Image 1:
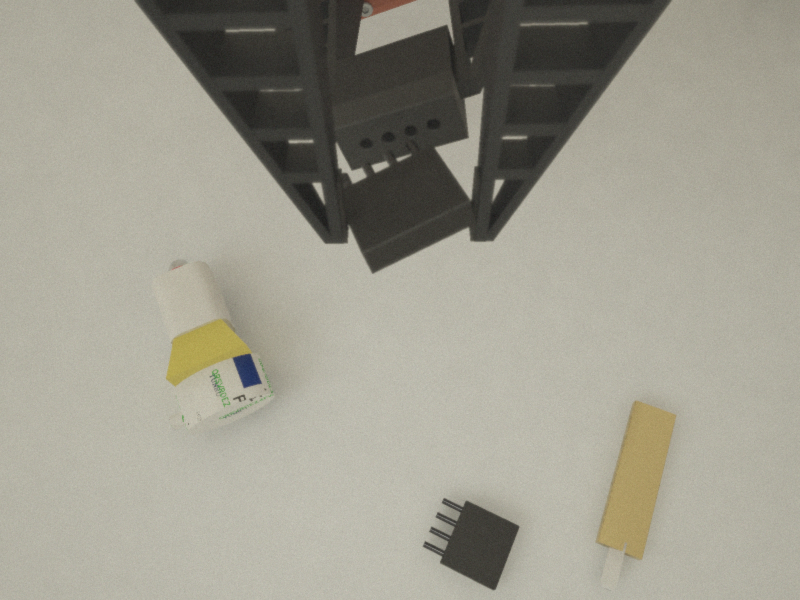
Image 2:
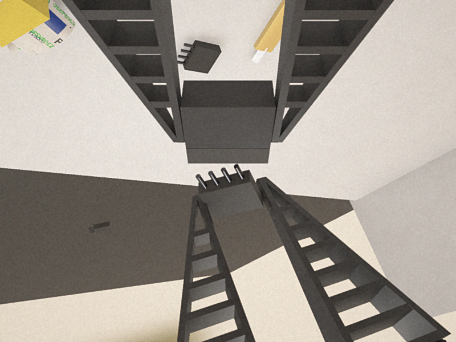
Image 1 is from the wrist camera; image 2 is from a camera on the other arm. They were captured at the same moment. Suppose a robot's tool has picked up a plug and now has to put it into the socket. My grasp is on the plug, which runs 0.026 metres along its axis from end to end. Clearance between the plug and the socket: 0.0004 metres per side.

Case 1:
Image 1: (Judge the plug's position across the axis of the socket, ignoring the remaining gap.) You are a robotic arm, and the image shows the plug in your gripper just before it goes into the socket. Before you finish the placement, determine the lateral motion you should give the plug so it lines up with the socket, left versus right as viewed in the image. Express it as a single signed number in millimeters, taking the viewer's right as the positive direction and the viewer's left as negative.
+4.7 mm
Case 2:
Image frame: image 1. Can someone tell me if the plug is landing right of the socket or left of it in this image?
It's landing left of it.
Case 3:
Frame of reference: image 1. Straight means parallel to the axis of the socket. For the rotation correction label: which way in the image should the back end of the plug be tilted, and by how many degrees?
Left, 18°
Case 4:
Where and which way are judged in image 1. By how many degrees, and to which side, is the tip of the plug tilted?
18° to the left
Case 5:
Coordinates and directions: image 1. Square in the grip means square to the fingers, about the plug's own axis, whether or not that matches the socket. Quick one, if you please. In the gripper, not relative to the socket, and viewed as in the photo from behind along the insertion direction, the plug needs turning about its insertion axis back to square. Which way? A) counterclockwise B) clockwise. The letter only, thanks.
B
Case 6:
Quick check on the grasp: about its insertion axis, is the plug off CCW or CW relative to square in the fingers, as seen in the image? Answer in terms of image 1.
CCW
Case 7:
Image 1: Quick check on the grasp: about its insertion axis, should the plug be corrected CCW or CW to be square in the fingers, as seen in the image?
CW
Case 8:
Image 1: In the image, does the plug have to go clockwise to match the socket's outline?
No.
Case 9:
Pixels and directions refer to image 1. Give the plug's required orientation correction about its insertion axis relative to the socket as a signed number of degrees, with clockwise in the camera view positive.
-2°
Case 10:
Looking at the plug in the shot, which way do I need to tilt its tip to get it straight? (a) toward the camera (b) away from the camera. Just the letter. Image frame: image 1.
a
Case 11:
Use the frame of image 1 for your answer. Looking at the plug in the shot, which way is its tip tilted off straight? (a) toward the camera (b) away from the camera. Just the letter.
b
